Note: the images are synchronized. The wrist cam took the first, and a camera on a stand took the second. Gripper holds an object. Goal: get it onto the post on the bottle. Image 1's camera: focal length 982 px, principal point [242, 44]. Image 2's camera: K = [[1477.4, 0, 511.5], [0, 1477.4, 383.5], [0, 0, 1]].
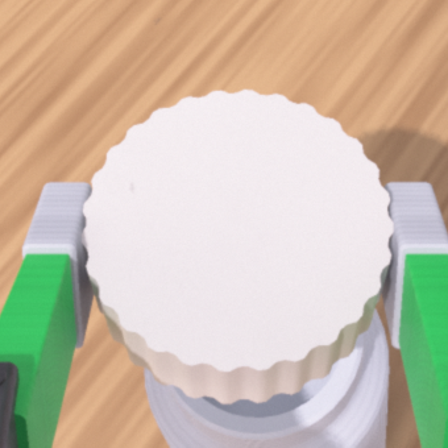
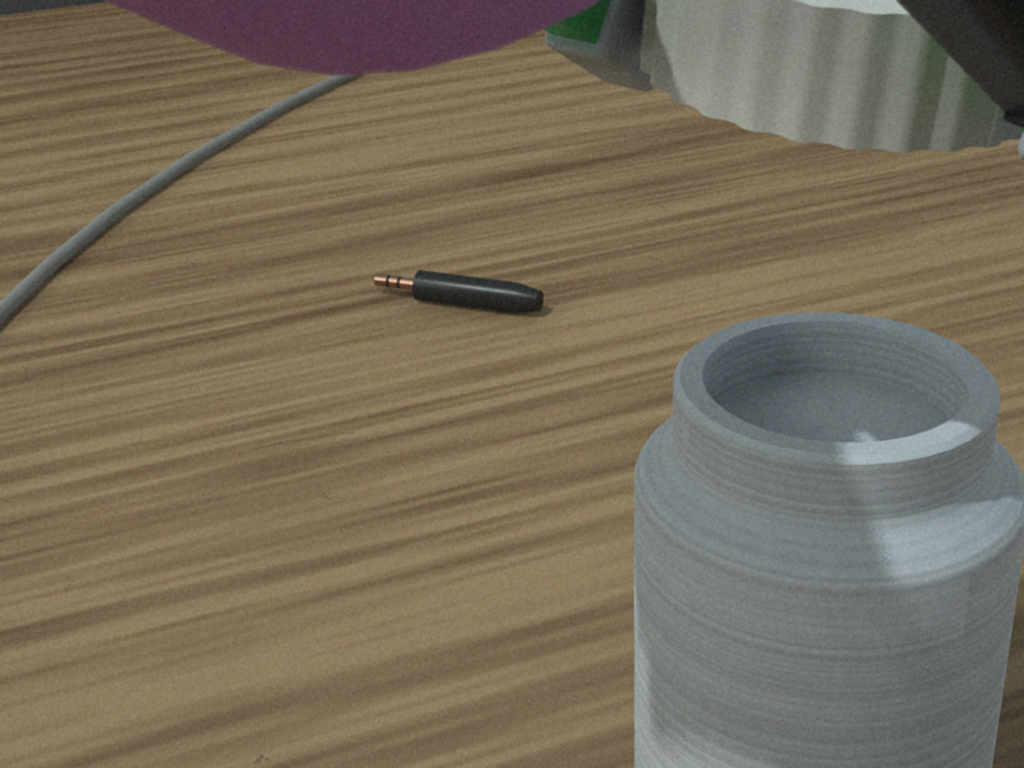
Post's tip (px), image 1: [258, 330]
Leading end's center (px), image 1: [237, 257]
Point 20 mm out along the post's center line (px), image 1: [249, 291]
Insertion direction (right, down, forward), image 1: [0.10, 0.61, 0.79]
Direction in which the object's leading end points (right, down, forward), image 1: [0.00, 0.61, 0.79]
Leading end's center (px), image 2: [845, 75]
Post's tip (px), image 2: [833, 377]
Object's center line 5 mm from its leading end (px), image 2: [852, 35]
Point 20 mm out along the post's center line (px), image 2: [843, 242]
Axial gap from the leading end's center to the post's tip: 43.5 mm
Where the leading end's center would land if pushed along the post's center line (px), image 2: [824, 388]
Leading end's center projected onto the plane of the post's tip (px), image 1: [259, 347]

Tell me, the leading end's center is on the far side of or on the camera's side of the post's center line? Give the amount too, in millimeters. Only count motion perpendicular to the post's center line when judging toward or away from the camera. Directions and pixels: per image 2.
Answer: 3.5 mm to the camera's side

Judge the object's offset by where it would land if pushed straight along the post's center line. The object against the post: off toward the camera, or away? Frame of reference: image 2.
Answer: toward the camera

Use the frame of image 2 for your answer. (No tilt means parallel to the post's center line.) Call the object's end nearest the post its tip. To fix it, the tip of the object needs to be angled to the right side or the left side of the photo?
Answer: It needs to be angled to the right side.

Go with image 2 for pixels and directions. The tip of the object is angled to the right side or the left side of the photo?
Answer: It is angled to the left side.

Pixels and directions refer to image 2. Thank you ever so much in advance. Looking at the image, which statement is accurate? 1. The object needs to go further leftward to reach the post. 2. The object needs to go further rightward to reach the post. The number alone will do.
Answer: 2

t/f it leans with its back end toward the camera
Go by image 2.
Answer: true

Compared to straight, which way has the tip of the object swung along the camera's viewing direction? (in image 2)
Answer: Away from the camera

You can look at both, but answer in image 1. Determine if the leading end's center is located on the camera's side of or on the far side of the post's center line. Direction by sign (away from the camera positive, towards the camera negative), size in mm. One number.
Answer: -3.7

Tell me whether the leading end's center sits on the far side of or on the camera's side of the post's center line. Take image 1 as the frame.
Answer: Camera's side
